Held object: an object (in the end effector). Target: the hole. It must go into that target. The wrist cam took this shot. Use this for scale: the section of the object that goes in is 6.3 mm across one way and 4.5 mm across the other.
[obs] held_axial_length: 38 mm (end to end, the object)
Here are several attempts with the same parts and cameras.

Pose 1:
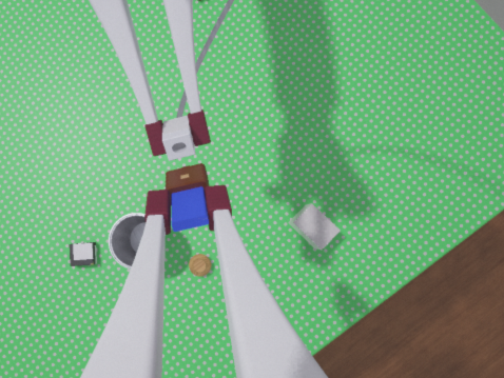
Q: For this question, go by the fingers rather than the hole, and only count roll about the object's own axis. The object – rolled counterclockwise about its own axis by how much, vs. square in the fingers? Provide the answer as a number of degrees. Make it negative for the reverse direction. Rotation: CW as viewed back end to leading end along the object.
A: +10

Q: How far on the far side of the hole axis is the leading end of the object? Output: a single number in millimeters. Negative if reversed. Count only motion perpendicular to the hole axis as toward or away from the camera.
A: +2.4

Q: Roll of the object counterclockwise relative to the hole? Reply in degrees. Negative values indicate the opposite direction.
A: -1
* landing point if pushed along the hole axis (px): (185, 152)
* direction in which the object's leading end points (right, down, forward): [-0.04, -0.51, 0.86]

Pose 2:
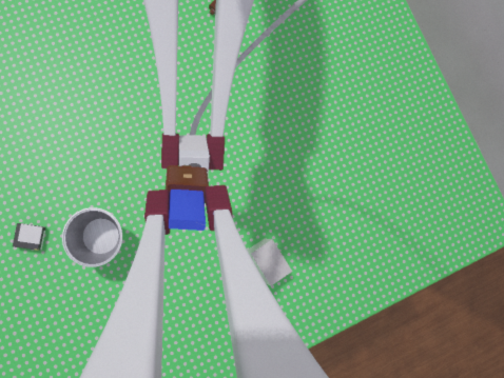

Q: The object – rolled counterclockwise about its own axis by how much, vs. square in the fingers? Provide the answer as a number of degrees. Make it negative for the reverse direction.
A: -9

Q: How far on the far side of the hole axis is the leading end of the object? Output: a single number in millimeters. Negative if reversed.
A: -3.4

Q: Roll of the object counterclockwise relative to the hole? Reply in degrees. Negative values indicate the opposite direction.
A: -3
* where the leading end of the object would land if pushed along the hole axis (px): (186, 161)
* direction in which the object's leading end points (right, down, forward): [-0.02, -0.53, 0.85]

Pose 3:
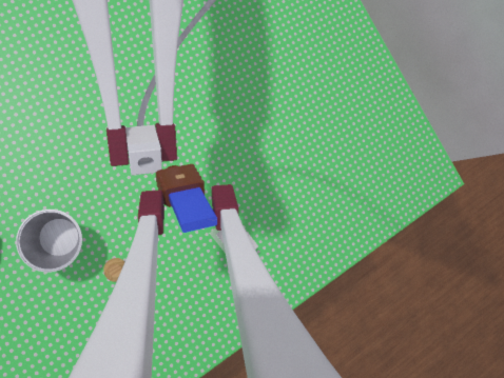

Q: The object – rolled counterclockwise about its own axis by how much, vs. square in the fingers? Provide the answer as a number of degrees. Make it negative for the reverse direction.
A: 0

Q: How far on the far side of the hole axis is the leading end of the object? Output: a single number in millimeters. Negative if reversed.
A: +6.2

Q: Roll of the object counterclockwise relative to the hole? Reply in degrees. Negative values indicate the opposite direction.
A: +3
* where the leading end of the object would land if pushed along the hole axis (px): (172, 169)
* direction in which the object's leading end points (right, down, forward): [-0.28, -0.53, 0.80]

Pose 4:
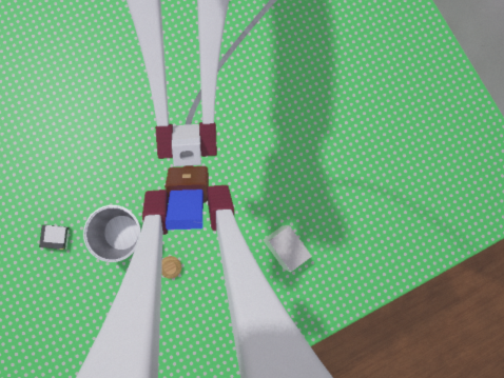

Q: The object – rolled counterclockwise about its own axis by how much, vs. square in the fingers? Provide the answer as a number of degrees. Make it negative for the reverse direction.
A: 0

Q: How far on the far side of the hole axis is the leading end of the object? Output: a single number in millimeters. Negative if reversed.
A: -1.5

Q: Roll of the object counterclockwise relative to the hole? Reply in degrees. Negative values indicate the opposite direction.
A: 0
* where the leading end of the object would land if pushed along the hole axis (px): (188, 152)
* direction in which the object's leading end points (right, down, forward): [0.03, -0.53, 0.85]

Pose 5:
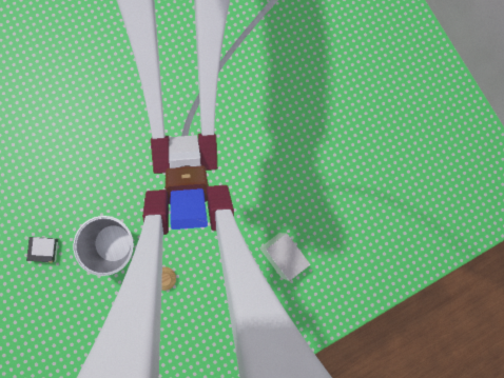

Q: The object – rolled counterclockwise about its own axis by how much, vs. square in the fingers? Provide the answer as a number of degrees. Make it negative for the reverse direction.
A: 0

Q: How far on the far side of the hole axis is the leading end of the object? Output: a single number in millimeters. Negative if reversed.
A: -0.1

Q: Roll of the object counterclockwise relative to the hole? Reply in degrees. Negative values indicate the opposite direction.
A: 0
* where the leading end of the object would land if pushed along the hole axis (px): (185, 170)
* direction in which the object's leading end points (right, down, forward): [-0.04, -0.51, 0.86]
